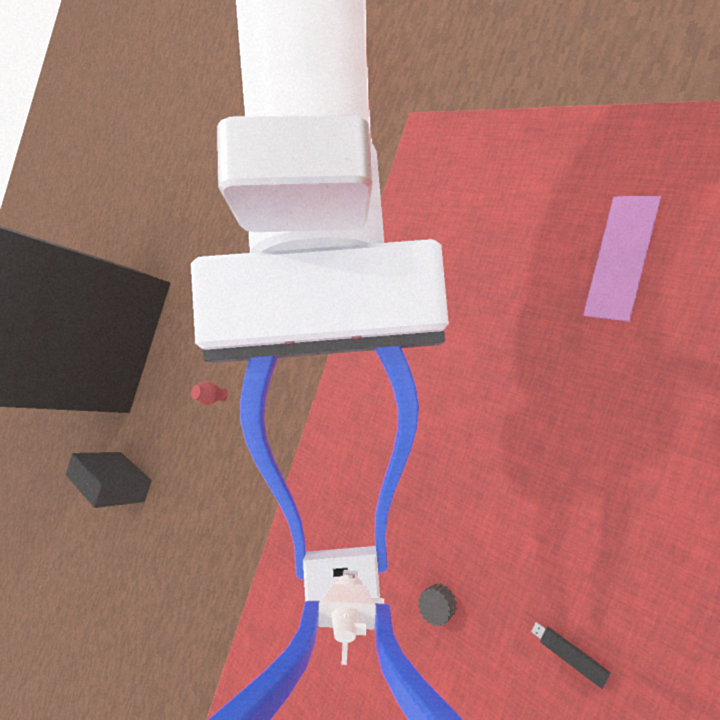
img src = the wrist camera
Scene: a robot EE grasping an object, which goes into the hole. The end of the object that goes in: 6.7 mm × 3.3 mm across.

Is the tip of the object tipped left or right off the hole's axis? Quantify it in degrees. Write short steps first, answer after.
Tip at [350, 573]
50 mm back along its center line: [347, 604]
If it were straight, that would be at [348, 620]
The difference has a component of 1.8 px left
At about 2.78 px/mm, that's 1.8 / 2.78 = 0.6 mm
Its back end leans asin(0.6 / 50) = 1° that way, so its tip points right
Final answer: right, 1°

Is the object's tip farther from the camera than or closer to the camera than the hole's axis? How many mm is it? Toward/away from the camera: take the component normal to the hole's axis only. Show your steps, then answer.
Tip at [350, 573], hole at [340, 572]
Gap along the axis ≈ 10.3 mm
Pushed straight in, it lands at [351, 566]
Its miss has a component of 6.4 px closer to the camera
Scale that way ≈ 2.14 px/mm
Offset = 6.4 / 2.14 = 3.0 mm
Final answer: closer, 3.0 mm

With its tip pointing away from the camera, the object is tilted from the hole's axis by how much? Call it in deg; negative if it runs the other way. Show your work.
Tip at [350, 573]
50 mm back along its center line: [347, 604]
If it were straight, that would be at [348, 620]
The difference has a component of 15.7 px closer to the camera
At about 2.98 px/mm, that's 15.7 / 2.98 = 5.3 mm
Its back end leans asin(5.3 / 50) = 6° that way, so its tip points farther from the camera
Final answer: +6

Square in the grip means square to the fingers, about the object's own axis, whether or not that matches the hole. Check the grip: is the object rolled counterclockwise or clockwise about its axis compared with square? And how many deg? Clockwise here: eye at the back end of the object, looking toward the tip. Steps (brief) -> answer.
Across its tip, its midline runs from [343, 573] to [357, 574]
Square in the fingers, that would run from [343, 573] to [357, 574]
So it's rolled about 0°
Final answer: 0°

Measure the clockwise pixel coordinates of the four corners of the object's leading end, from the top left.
[343, 569], [358, 570], [357, 578], [343, 577]

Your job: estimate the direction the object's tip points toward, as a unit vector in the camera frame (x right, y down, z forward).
[0.00, 0.25, 0.97]

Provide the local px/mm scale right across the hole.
2.0
